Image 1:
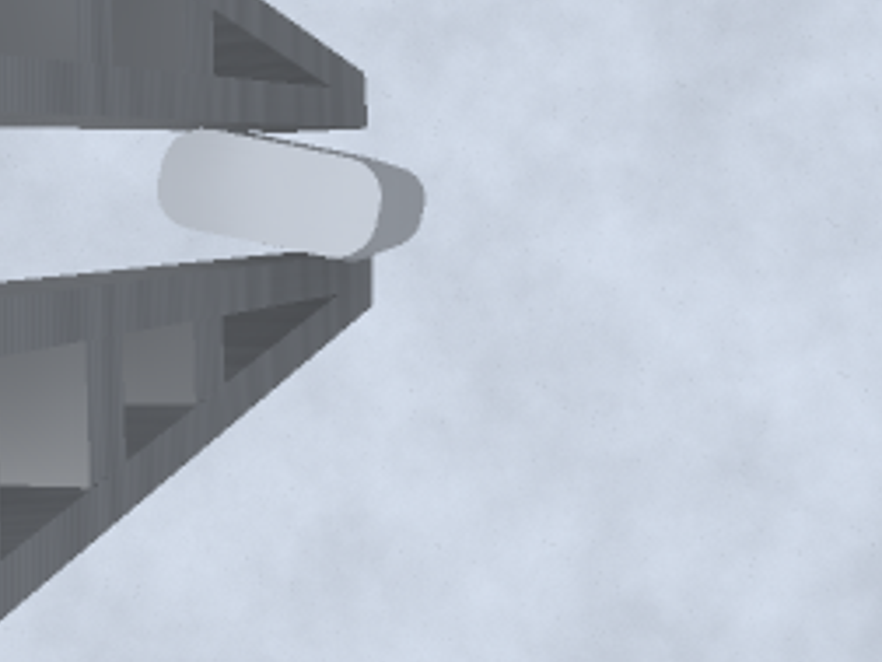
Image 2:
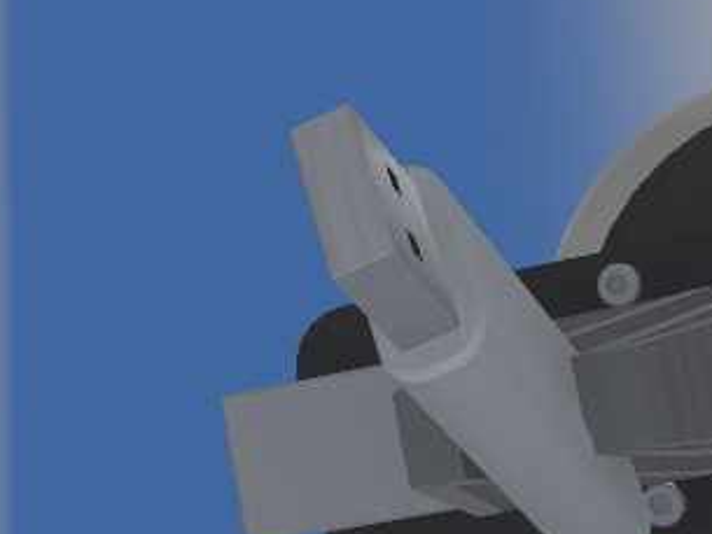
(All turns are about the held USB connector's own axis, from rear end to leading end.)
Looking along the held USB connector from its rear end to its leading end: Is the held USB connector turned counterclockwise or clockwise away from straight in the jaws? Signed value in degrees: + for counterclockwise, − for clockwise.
-14
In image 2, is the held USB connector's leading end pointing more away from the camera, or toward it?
toward
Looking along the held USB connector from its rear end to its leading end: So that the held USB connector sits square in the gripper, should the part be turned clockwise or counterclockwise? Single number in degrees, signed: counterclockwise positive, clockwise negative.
14
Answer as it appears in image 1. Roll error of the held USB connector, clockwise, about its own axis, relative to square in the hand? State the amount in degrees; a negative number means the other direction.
14
